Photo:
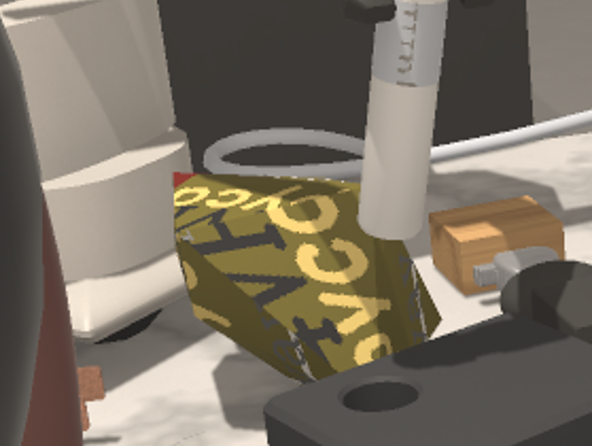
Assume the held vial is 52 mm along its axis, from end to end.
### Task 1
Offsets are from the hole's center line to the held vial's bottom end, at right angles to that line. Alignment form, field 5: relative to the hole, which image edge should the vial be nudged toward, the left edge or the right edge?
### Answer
Left edge
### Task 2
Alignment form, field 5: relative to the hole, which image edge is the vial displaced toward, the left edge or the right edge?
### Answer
Right edge
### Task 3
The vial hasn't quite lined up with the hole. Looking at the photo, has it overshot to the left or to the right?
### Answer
It has overshot to the right.
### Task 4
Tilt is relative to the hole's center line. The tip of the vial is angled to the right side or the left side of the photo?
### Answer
It is angled to the left side.
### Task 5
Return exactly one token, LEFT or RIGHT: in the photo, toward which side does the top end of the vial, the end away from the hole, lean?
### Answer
RIGHT
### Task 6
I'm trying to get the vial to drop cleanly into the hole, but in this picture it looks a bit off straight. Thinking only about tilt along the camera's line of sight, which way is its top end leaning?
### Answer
Toward the camera
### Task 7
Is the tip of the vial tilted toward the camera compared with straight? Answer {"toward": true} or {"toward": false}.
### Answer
{"toward": false}
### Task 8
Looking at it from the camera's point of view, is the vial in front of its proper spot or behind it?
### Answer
behind
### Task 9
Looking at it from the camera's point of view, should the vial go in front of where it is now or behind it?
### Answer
front
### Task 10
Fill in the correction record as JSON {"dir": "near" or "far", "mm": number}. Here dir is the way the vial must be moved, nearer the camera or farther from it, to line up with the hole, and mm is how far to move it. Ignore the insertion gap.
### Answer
{"dir": "near", "mm": 8.9}
